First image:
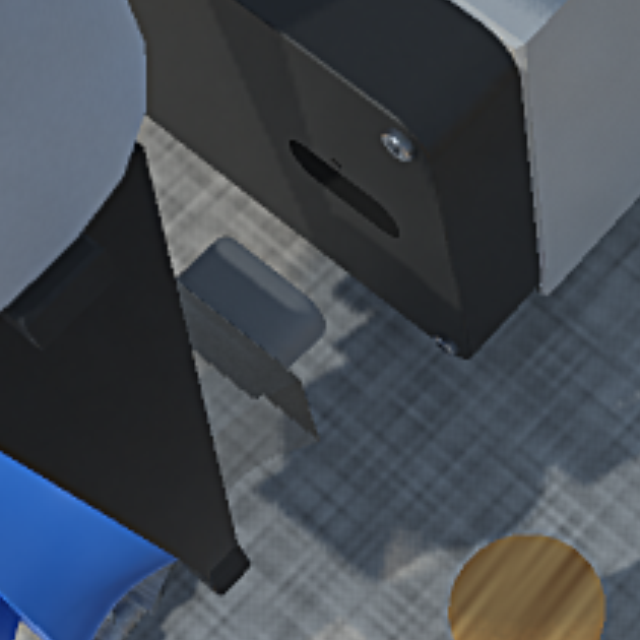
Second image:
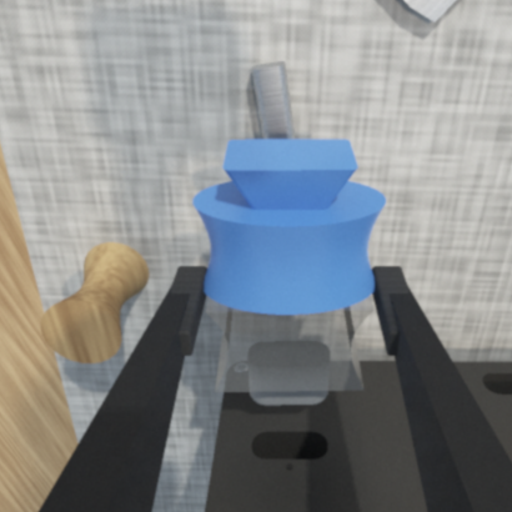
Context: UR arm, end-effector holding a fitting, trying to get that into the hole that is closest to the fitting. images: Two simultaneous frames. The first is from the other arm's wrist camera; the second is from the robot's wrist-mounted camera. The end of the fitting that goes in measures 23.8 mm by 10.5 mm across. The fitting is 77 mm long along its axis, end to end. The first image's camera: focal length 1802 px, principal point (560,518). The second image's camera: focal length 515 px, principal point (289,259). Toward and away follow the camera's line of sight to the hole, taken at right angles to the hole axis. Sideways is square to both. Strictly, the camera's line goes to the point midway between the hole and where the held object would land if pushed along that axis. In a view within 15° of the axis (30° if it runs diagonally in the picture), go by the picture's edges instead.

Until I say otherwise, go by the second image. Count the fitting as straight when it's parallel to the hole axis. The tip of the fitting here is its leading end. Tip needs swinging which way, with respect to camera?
Toward the camera.
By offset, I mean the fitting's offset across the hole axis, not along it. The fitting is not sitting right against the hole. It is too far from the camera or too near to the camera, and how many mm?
Too far from the camera, by 4.9 mm.
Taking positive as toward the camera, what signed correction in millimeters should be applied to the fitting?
+4.9 mm
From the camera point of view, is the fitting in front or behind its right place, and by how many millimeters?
Behind, 4.9 mm
